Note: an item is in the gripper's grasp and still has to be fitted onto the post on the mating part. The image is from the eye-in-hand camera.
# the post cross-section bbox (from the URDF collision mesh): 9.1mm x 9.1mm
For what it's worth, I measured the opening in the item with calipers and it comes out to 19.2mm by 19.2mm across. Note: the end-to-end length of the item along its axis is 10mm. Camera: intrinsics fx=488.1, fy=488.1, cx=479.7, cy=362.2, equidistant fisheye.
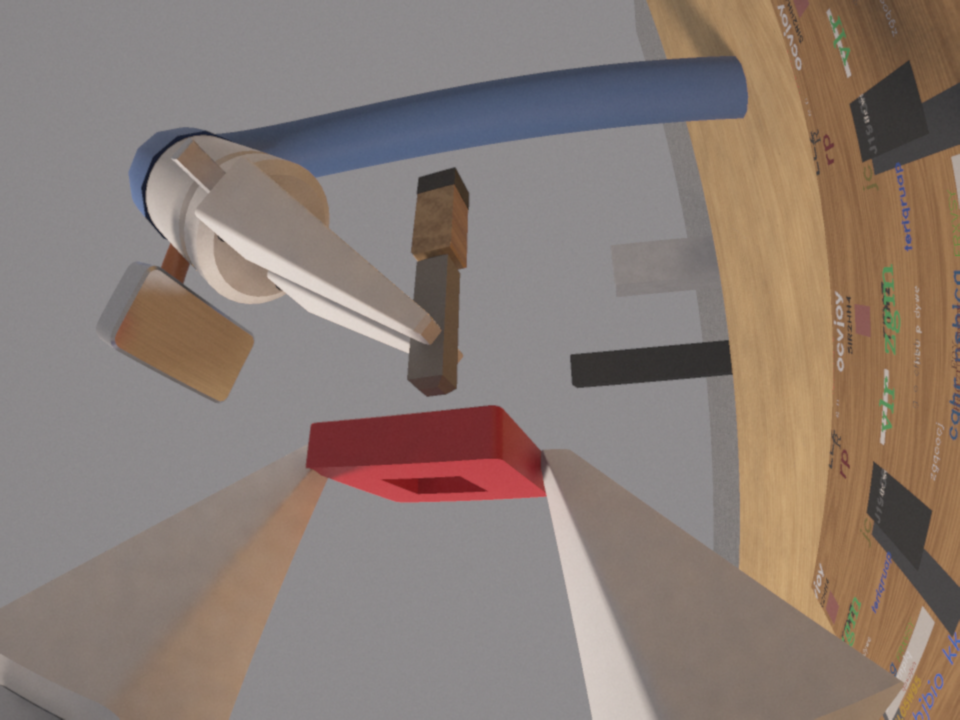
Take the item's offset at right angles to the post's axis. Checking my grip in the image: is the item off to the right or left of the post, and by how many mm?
Right, 1.9 mm
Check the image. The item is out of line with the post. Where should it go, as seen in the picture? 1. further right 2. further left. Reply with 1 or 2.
2
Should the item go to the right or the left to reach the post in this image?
The left
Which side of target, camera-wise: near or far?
Far.
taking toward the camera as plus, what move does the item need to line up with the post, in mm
+3.7 mm
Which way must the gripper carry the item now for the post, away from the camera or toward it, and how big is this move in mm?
Toward the camera, 3.7 mm.
